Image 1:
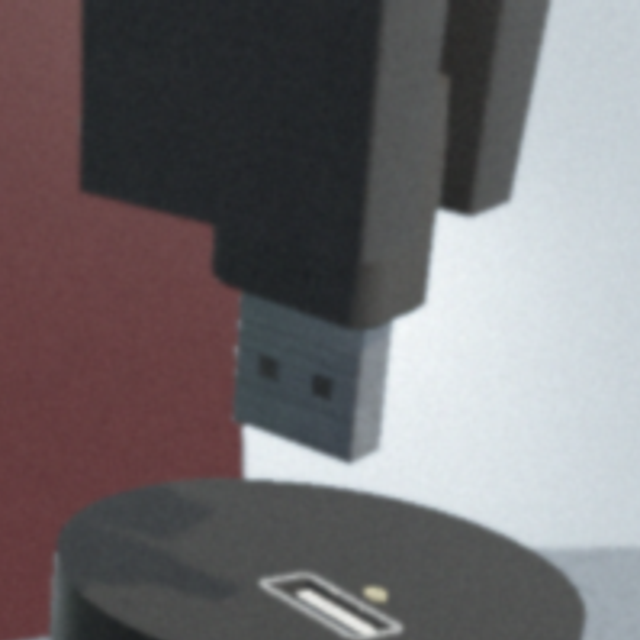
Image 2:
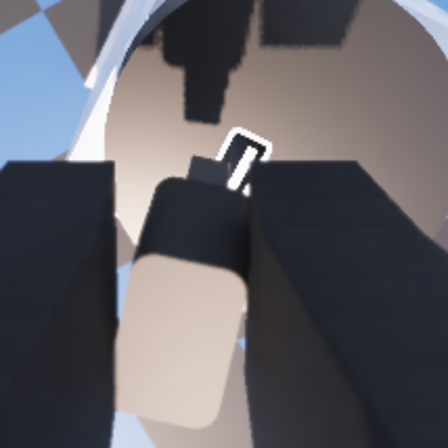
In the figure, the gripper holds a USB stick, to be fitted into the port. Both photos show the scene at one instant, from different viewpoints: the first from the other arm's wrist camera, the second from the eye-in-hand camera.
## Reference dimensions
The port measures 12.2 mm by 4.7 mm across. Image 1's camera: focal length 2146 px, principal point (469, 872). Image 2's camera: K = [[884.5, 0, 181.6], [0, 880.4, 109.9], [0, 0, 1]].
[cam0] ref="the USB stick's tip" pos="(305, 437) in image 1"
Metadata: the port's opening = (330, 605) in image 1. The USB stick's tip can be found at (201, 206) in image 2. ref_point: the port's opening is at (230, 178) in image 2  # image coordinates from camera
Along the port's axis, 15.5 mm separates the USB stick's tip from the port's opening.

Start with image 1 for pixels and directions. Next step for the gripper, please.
Swing the USB stick's rear end 5° away from the camera, pivoting on its tip. Twist it 16° clockwise, as seen from its rear end. Move the USB stick 4 mm right and 3 mm away from the camera. Then guide it straight in.
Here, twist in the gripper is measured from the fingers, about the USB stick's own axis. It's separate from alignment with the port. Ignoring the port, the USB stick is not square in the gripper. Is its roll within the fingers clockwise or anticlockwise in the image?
Clockwise
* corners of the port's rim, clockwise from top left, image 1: (265, 583), (306, 576), (396, 628), (354, 636)
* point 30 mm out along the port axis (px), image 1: (377, 256)
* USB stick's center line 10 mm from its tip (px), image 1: (316, 318)
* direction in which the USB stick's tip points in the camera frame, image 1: [-0.12, 0.82, 0.55]
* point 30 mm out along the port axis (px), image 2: (247, 285)
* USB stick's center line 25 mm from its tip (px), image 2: (180, 316)
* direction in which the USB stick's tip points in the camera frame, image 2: [0.10, -0.28, 0.95]
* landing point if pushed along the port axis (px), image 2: (198, 160)
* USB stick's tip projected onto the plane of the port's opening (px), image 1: (283, 612)
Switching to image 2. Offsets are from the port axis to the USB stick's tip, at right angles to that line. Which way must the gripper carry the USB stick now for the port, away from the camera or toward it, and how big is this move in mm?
Away from the camera, 3 mm.
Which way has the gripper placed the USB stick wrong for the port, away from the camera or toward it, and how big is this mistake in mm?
Toward the camera, 3 mm.
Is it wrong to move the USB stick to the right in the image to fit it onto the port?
No
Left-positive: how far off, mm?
4 mm
